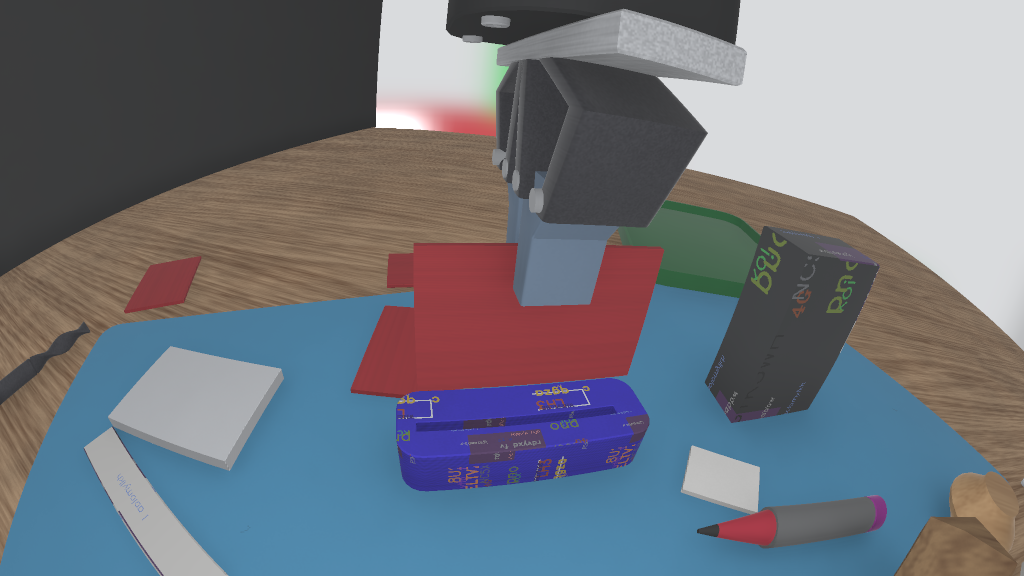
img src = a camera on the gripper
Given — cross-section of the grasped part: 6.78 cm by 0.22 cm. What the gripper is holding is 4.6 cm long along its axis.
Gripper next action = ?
It's lined up and straight, so push it straight in.
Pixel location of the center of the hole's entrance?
(521, 419)
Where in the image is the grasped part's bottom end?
(528, 382)
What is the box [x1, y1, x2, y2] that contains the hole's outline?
[416, 405, 617, 431]
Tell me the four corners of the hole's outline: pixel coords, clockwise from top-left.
(416, 422), (613, 405), (617, 412), (416, 431)
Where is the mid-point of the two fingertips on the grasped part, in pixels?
(545, 284)
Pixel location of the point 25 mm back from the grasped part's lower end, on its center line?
(539, 314)
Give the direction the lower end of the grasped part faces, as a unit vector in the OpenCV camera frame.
[-0.10, 0.88, 0.47]
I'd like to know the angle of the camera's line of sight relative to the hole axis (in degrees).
43.8°
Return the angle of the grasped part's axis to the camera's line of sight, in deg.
49.2°
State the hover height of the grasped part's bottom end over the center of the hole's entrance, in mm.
16.6 mm
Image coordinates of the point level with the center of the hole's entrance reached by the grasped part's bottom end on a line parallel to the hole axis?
(522, 419)
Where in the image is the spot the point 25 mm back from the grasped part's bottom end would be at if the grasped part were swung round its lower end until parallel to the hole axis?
(539, 314)
